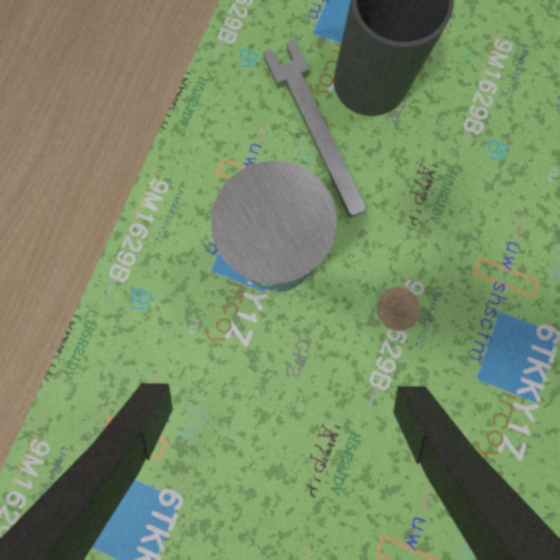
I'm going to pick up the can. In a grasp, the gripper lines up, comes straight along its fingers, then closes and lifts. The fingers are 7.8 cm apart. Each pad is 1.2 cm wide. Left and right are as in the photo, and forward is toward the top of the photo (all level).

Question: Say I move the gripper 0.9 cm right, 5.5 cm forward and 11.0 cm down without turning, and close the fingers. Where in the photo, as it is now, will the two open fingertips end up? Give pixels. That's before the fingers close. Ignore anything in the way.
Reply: (243, 274) and (347, 275)

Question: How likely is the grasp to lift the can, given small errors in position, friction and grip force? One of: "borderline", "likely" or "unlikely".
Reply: unlikely
